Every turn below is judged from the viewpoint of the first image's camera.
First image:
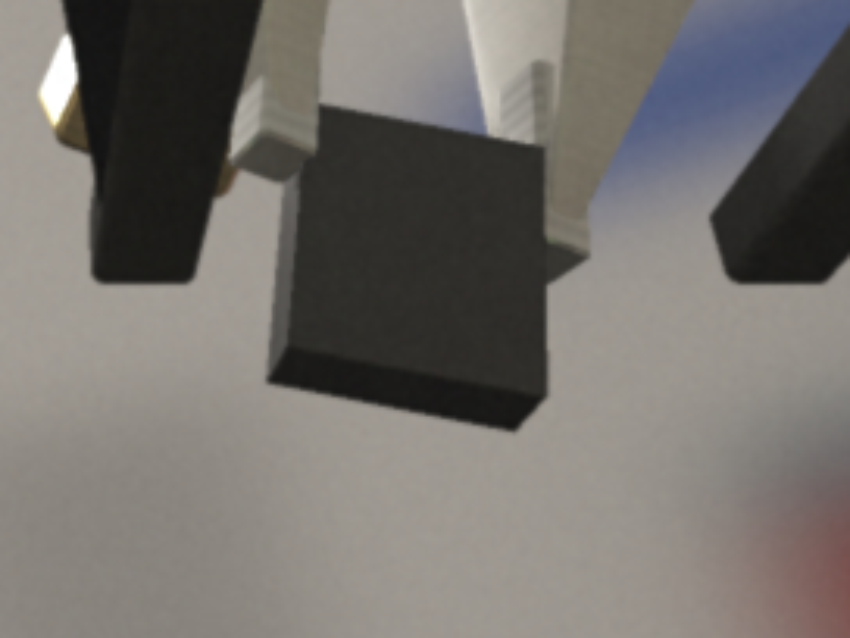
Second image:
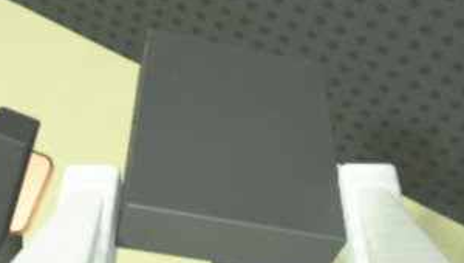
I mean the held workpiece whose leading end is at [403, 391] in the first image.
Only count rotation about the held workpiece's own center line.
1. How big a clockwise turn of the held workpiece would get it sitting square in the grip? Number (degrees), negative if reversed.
+16

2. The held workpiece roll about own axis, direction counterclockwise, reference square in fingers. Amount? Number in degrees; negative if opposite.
+16

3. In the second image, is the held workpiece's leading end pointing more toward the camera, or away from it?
Away
